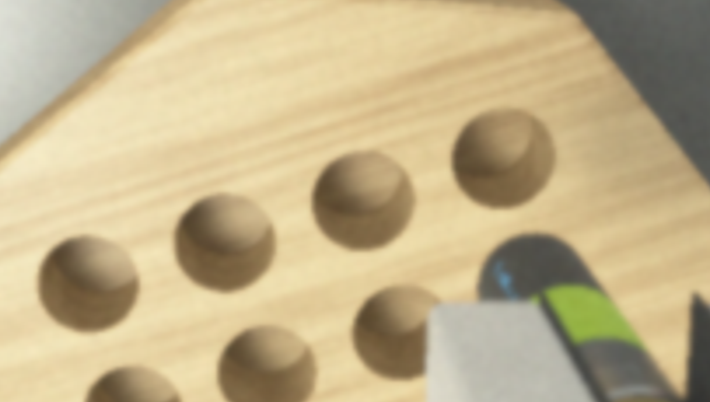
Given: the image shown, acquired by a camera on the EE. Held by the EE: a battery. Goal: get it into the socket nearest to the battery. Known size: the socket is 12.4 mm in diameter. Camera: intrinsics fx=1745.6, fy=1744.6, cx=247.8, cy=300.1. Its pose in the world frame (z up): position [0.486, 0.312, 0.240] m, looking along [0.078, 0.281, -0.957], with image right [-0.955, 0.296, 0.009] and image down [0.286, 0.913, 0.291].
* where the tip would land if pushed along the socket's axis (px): (471, 181)
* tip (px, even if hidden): (531, 284)

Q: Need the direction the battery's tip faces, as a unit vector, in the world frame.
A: [0.00, 0.00, -1.00]

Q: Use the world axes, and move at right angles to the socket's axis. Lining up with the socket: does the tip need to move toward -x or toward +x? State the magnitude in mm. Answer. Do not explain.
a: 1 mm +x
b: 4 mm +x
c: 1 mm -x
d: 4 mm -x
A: d

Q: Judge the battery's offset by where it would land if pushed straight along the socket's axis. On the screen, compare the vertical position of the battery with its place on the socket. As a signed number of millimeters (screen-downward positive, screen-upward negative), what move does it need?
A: -3 mm

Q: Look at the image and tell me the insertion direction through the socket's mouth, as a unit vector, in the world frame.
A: [0.00, 0.00, -1.00]

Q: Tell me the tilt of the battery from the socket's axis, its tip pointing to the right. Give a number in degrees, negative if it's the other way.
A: 0
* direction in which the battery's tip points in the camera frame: [-0.01, -0.29, 0.96]
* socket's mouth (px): (503, 159)
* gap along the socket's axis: 43 mm
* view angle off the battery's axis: 19°
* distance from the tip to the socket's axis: 5 mm
